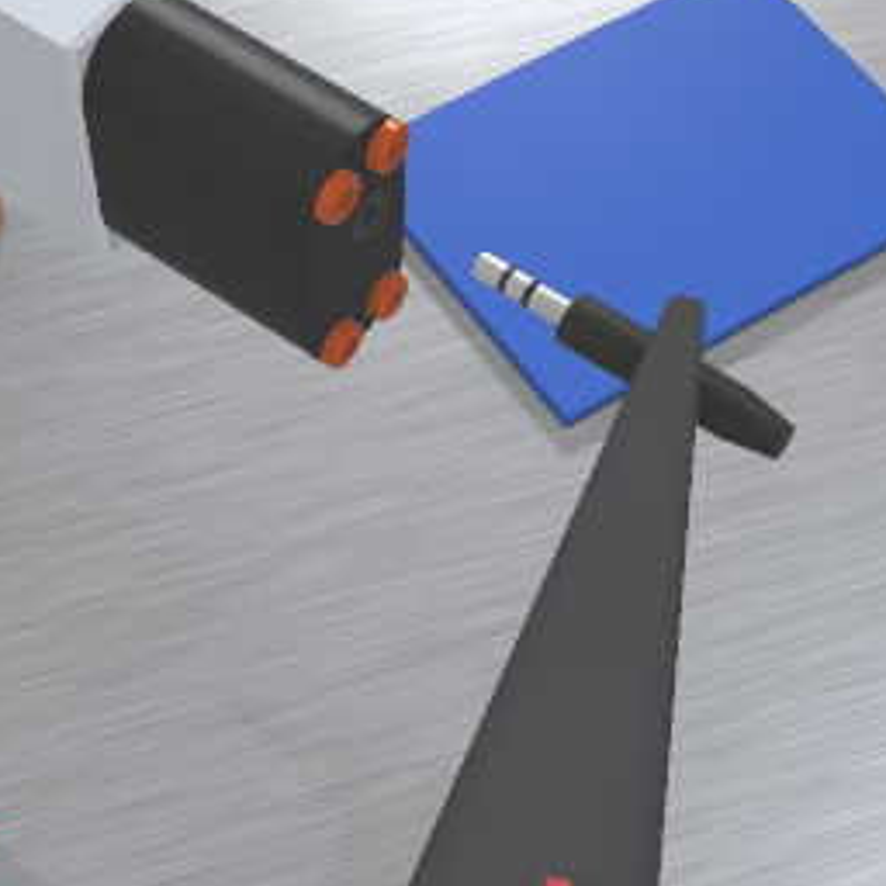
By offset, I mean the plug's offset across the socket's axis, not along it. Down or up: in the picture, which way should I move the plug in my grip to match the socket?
down
